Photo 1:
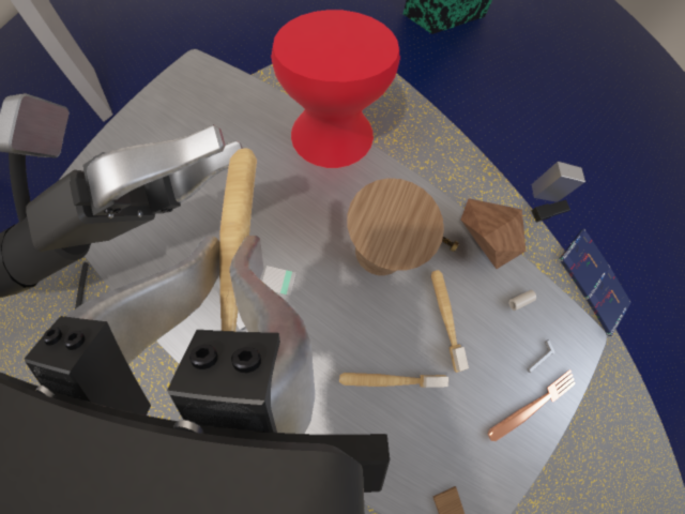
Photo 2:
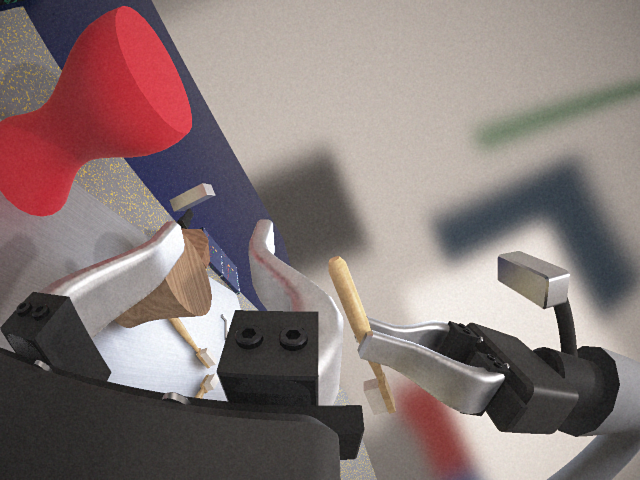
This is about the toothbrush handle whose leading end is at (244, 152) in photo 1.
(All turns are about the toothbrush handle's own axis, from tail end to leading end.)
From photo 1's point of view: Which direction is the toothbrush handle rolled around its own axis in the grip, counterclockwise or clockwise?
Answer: Counterclockwise

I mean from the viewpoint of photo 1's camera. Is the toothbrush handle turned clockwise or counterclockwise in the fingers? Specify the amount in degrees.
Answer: Counterclockwise, 8 degrees

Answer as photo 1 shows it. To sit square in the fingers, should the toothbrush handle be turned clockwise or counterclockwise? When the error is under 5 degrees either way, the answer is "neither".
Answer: Clockwise

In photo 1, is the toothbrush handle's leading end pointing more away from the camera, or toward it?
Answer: Away
